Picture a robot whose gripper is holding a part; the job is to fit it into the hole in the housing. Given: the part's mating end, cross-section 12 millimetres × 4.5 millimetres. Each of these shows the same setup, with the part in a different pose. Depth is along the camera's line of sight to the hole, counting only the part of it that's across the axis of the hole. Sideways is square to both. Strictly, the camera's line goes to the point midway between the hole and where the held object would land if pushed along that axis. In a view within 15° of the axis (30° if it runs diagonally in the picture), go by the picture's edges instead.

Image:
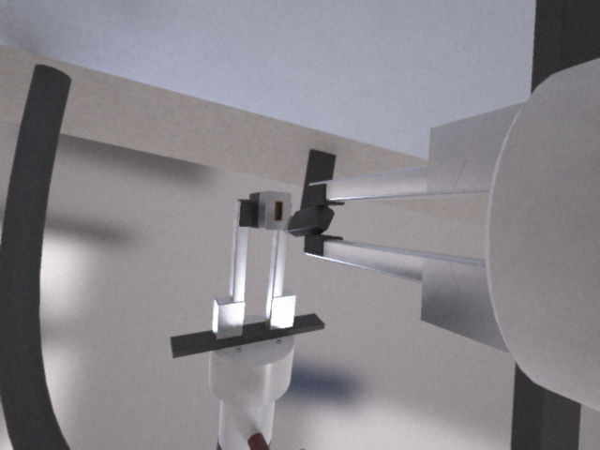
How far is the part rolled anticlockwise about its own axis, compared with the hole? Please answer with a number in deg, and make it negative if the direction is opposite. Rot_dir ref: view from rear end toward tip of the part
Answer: -28
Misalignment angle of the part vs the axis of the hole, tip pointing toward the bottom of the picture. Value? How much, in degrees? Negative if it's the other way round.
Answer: 7
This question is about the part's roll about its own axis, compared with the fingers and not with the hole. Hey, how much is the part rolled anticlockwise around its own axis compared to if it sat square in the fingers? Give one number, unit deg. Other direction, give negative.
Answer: -27
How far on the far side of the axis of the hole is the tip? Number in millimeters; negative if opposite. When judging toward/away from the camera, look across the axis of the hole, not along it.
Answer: 2.5
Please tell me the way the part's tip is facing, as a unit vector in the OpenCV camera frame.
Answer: [-0.43, 0.08, 0.90]
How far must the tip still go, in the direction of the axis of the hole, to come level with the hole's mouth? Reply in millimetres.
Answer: 12.1 mm

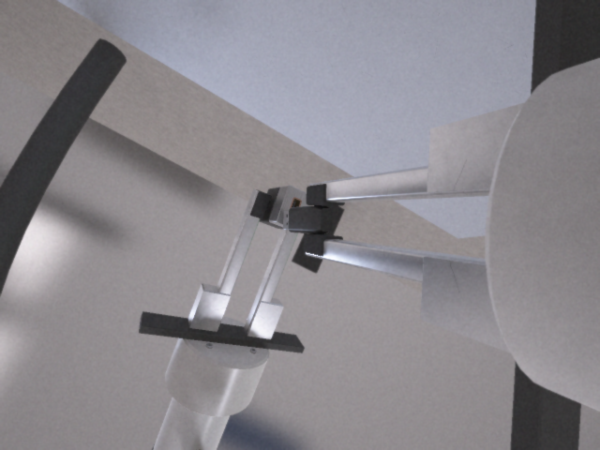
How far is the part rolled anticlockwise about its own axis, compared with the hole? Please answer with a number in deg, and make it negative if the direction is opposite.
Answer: 18
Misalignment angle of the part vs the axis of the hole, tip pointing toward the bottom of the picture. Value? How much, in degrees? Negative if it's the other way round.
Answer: 1
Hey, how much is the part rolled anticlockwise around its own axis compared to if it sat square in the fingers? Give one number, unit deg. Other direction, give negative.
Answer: 0
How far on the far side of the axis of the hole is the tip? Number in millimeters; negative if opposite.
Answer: -7.0
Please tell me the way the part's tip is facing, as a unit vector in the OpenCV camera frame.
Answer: [-0.48, -0.01, 0.88]
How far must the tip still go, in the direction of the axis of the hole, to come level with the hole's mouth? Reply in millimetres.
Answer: 2.1 mm

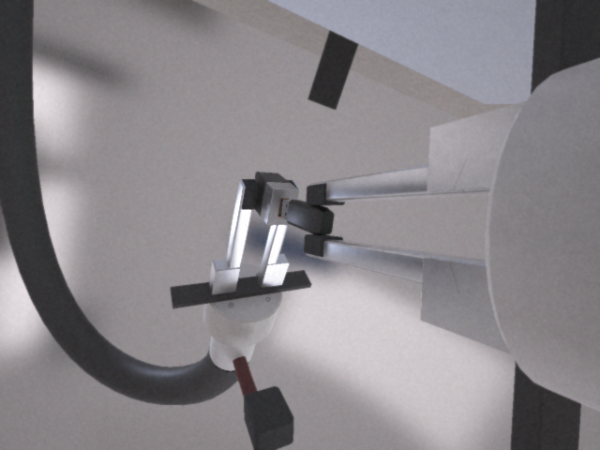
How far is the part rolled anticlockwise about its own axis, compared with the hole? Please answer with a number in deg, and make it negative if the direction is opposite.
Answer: -2
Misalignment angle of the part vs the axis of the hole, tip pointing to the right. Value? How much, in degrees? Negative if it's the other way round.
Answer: -13
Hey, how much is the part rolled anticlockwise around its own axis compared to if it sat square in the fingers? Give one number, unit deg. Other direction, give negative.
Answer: 1
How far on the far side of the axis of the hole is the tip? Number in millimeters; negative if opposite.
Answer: -1.5
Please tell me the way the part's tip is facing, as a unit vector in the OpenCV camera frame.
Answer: [-0.50, -0.20, 0.84]
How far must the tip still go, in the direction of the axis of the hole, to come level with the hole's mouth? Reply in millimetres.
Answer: 4.5 mm

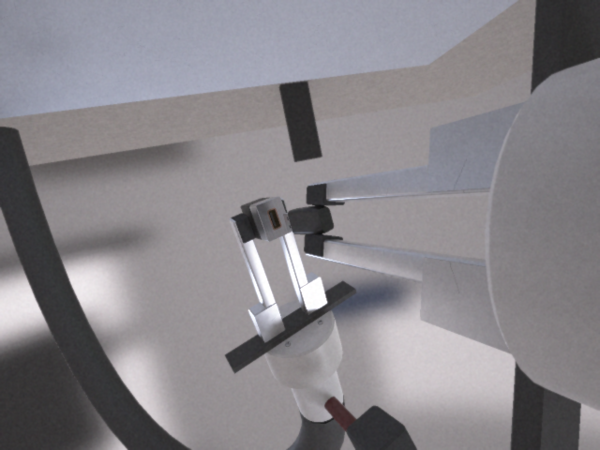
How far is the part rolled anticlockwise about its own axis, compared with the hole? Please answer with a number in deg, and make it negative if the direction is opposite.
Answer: -5
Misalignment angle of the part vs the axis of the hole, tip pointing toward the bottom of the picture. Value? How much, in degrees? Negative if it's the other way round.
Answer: 3
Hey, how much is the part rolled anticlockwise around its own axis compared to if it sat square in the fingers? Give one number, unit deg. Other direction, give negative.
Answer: 18
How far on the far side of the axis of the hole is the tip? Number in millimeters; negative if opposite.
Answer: 5.5
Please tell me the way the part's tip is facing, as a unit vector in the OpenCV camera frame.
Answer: [-0.44, 0.02, 0.90]
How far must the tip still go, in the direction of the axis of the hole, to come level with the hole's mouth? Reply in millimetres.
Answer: 10.2 mm

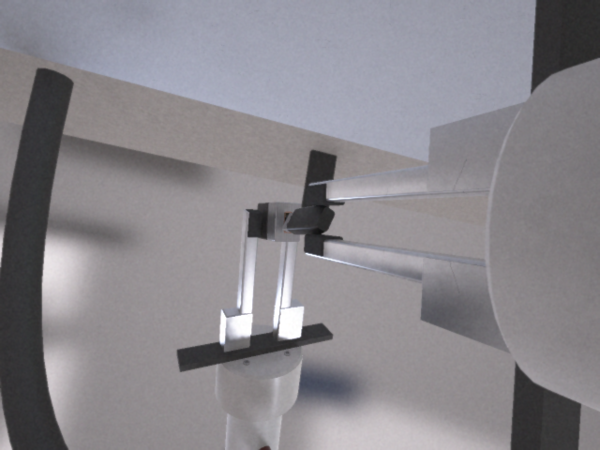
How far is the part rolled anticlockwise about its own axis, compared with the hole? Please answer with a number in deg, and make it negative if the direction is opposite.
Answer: -27
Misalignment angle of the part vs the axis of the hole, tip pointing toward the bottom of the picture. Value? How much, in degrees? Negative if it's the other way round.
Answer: 4
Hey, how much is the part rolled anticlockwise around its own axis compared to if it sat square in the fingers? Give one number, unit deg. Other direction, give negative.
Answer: -27
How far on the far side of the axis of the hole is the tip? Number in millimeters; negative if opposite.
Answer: -2.1
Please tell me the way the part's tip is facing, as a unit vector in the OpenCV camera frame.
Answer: [-0.44, 0.03, 0.90]
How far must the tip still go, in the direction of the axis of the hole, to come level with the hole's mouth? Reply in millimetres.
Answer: 4.3 mm

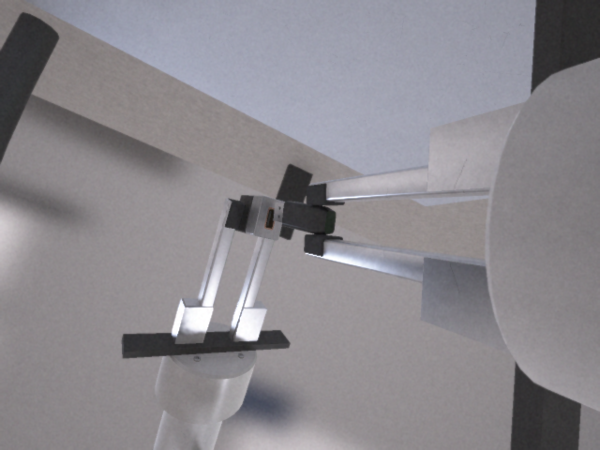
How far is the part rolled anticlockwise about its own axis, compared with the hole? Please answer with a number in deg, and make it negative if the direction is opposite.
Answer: 11
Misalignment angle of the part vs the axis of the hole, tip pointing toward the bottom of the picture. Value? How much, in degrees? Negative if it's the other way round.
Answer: -3
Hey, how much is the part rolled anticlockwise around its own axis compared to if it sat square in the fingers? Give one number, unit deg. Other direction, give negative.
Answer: 1
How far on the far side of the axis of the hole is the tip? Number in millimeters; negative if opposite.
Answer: 0.4
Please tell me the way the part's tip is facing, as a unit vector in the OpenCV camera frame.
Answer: [-0.64, -0.15, 0.75]
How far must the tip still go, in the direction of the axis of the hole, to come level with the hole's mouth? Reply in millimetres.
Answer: 5.9 mm

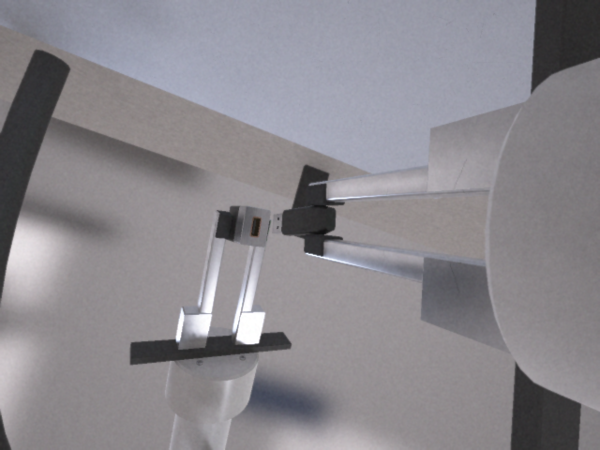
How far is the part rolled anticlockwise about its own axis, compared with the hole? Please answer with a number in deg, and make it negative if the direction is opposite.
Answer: 1
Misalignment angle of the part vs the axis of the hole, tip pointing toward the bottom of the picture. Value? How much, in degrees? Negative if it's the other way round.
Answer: 8
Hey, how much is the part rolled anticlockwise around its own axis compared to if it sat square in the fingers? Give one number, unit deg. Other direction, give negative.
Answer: -7
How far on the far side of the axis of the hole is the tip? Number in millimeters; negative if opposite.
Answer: 4.2
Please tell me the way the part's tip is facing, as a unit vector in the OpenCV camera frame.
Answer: [-0.67, 0.06, 0.74]
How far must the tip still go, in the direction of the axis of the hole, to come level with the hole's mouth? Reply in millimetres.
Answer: 21.1 mm

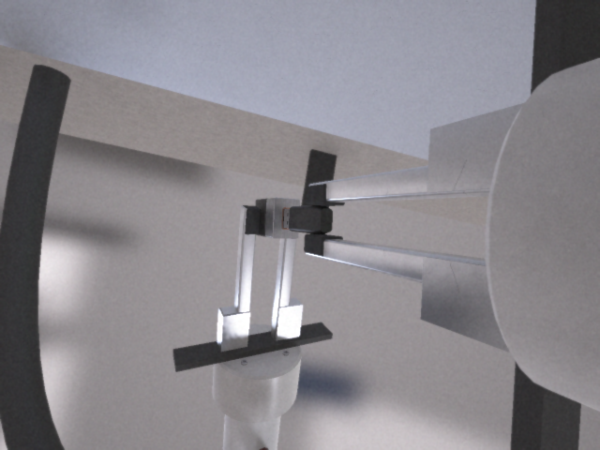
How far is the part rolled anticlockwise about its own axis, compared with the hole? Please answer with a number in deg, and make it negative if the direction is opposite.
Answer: 0
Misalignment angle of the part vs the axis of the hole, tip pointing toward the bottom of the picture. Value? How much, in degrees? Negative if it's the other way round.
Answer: 0
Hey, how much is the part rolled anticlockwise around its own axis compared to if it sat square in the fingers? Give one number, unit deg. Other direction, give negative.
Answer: 0
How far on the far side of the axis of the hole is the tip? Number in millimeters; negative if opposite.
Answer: 0.0
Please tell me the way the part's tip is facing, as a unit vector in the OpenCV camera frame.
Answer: [-0.47, -0.04, 0.88]
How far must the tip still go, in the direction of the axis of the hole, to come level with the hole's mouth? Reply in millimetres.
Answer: 0.1 mm
